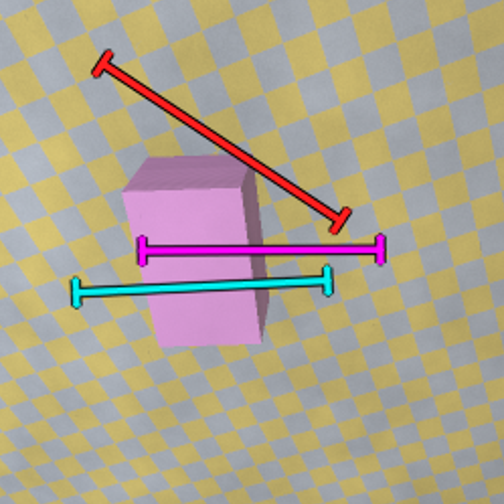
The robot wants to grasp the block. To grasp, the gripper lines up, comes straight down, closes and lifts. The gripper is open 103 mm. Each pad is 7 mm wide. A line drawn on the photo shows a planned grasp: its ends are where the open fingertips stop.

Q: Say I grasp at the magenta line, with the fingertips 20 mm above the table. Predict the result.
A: It's held firmly, and lifts cleanly.
